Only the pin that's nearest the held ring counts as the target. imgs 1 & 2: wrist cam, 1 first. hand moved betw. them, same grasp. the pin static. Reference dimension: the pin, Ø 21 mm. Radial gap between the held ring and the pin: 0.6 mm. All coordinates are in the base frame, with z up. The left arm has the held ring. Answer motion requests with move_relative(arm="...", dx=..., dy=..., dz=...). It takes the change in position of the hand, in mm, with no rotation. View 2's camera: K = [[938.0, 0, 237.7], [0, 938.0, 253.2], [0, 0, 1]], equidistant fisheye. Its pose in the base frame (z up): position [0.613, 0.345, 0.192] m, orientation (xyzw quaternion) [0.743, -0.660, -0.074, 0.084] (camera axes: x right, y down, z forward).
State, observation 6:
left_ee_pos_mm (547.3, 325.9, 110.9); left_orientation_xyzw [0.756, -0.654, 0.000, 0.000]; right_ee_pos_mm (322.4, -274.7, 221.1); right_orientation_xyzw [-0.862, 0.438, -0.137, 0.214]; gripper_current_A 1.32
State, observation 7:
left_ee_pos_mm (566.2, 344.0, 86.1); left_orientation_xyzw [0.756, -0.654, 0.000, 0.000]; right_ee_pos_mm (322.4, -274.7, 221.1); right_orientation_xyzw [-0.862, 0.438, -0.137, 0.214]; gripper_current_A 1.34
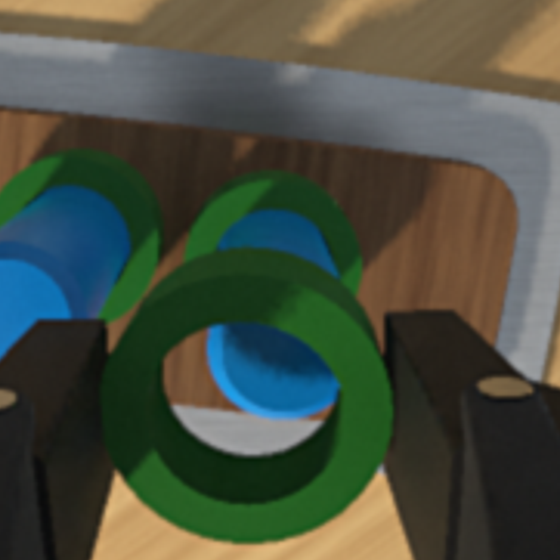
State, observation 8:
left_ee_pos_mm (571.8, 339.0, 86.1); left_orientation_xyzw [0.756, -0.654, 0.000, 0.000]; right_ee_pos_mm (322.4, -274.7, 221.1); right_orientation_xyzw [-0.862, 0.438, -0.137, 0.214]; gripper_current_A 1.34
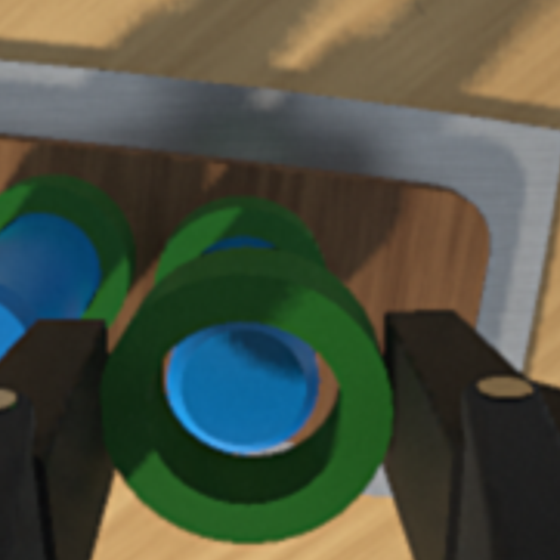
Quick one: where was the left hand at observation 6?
(547.3, 325.9, 110.9)
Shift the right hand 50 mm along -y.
move_relative(arm="right", dx=0.0, dy=-50.0, dz=0.0)
